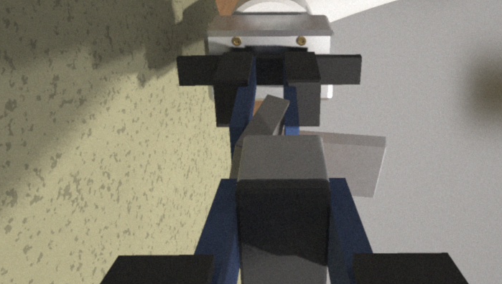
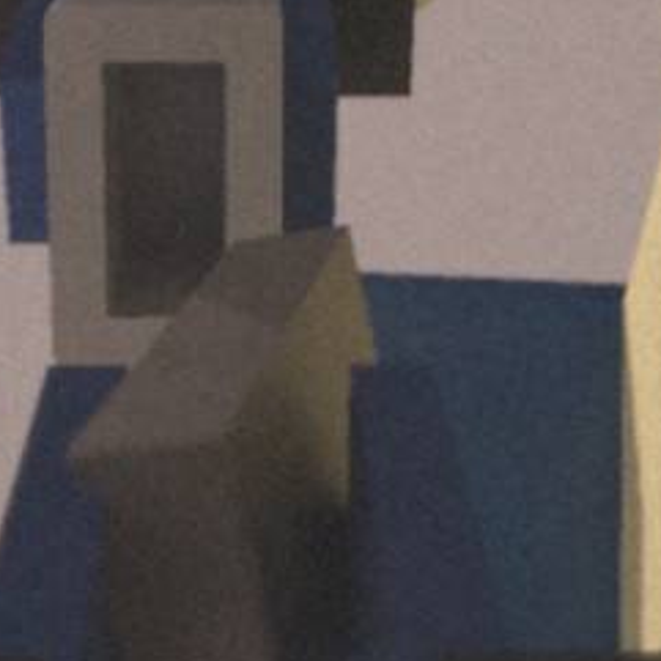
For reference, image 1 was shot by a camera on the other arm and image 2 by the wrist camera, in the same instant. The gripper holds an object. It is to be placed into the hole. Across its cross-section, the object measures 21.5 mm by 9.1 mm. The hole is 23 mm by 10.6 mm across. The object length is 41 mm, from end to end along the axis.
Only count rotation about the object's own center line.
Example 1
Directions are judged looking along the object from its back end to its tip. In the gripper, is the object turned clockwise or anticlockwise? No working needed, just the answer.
Anticlockwise
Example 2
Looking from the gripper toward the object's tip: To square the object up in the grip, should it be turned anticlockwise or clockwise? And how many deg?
12 degrees clockwise
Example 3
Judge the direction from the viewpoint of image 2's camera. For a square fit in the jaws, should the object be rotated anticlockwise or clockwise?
Clockwise
